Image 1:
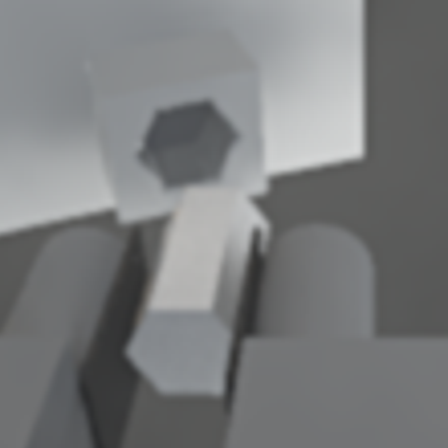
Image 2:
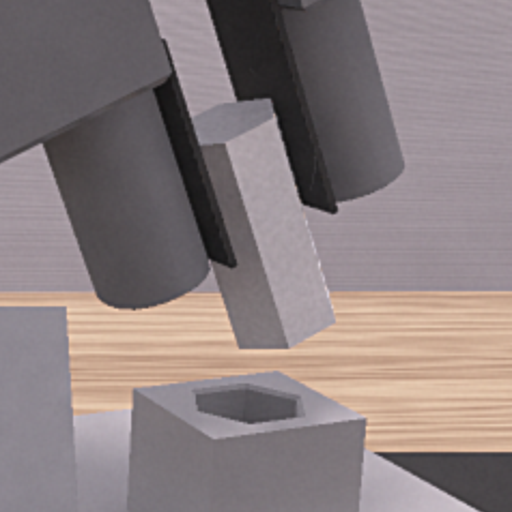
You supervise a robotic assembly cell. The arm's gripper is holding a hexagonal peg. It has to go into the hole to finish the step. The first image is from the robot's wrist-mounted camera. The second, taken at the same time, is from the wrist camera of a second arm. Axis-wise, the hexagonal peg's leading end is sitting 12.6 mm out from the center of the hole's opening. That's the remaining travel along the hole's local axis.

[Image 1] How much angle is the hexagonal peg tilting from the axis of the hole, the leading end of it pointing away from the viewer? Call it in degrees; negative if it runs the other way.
9
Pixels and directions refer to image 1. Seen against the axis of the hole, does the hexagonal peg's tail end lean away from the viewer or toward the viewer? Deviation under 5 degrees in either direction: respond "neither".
toward
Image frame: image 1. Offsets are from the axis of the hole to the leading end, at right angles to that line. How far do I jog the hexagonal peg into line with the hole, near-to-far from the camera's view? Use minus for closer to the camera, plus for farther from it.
-6.2 mm
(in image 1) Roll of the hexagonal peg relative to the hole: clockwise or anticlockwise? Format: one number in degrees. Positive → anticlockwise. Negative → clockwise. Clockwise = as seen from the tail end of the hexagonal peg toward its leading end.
0
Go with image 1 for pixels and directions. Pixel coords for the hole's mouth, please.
(188, 147)
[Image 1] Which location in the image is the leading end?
(217, 226)
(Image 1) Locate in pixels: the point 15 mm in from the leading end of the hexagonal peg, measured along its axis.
(201, 288)
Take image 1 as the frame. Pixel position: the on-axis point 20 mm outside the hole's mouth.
(223, 214)
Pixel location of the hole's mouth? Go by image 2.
(247, 402)
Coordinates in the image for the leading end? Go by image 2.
(284, 323)
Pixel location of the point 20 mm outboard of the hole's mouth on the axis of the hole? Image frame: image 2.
(257, 255)
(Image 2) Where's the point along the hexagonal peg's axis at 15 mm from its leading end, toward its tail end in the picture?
(252, 218)
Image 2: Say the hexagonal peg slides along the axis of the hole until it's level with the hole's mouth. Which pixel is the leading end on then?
(277, 417)
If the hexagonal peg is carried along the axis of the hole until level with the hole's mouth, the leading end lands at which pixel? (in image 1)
(196, 183)
